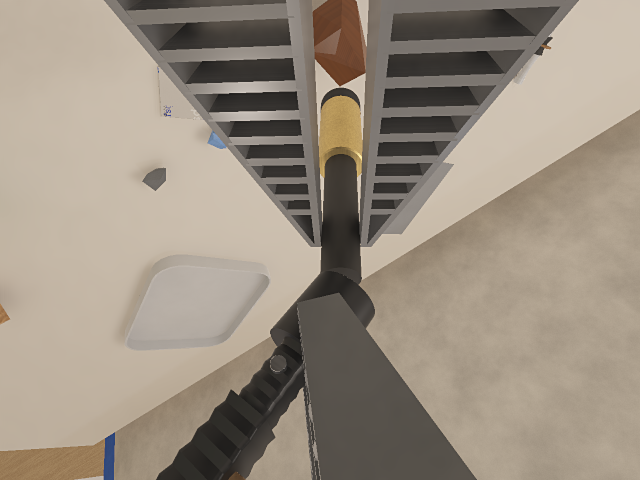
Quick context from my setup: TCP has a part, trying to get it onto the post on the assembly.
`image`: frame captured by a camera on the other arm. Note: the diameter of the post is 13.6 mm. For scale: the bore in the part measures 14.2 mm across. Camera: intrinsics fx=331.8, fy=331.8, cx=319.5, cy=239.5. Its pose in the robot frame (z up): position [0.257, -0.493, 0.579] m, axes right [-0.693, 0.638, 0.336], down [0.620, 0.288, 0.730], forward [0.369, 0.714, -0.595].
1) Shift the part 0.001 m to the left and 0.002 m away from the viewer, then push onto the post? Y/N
No. Swing the part's tail end 33° to the right and 6° away from the viewer, pivoting on its leading end. Then make that move, and guide it straight on.
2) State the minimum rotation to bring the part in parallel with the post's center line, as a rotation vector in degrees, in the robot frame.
[-25, -23, 2]
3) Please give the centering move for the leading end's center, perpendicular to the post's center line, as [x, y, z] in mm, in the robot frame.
[2.3, 0.9, -0.5]
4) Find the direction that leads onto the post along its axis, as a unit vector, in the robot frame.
[-0.29, 0.23, -0.93]
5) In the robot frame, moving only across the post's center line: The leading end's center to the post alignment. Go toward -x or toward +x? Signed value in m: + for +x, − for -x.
0.002
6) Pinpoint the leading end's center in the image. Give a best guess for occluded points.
(345, 296)
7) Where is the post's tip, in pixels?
(340, 279)
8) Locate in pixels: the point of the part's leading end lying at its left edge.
(317, 280)
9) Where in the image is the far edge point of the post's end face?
(340, 289)
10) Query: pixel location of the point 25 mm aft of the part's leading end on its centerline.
(294, 362)
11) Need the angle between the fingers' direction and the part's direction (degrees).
52
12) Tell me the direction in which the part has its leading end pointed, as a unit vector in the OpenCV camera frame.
[0.58, -0.61, 0.54]
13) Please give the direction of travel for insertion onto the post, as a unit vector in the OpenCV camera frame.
[0.04, -0.79, 0.61]
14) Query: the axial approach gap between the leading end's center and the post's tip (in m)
0.007
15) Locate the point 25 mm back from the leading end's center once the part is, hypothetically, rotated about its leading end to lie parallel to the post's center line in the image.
(346, 382)
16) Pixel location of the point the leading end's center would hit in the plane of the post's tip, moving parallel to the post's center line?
(345, 275)
